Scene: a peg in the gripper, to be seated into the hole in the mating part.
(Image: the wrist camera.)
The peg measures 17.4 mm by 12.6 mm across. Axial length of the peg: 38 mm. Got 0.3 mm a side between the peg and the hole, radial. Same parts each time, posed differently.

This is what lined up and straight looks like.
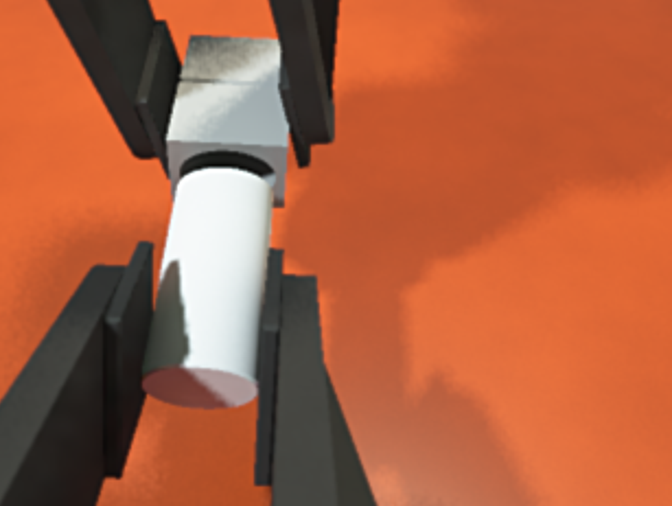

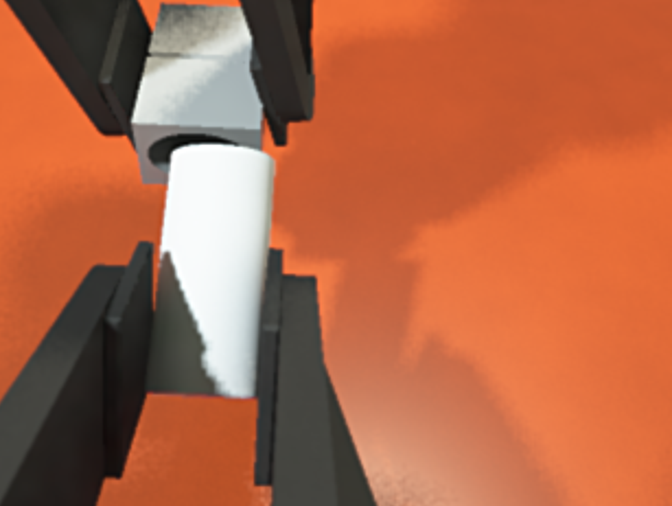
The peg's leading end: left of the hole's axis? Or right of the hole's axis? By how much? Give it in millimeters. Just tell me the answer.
Right, 4.3 mm

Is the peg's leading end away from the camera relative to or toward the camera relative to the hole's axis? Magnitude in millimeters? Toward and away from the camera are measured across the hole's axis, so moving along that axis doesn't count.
Toward, 4.4 mm

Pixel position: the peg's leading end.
(223, 156)

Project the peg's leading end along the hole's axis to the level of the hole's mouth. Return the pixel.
(225, 145)

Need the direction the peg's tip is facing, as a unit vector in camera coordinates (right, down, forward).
[0.05, -0.91, 0.40]

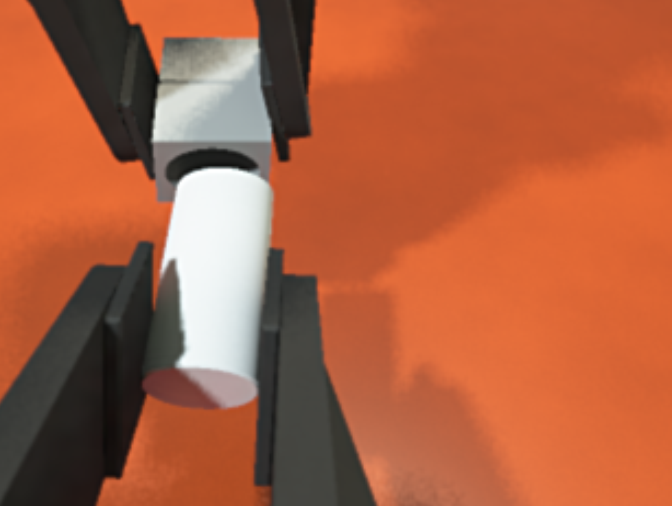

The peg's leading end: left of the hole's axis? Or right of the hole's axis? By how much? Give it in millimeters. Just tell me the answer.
Right, 2.4 mm

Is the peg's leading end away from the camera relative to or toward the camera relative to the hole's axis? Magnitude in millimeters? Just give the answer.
Toward, 2.1 mm

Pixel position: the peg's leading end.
(225, 191)

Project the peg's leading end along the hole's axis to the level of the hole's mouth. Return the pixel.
(225, 165)

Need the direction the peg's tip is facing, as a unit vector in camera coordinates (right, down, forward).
[0.03, -0.65, 0.76]

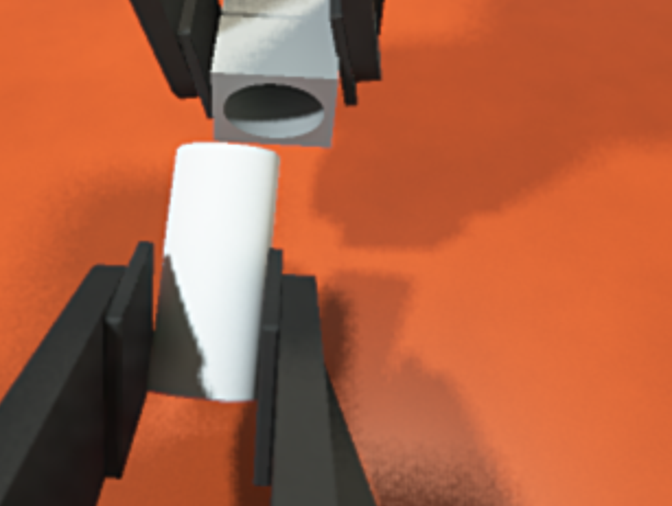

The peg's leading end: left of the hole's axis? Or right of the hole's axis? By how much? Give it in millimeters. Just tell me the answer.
Left, 6.9 mm

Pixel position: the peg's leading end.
(228, 152)

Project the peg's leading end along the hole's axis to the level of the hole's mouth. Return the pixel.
(234, 108)

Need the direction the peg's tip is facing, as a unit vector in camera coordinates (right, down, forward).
[0.08, -0.95, 0.30]
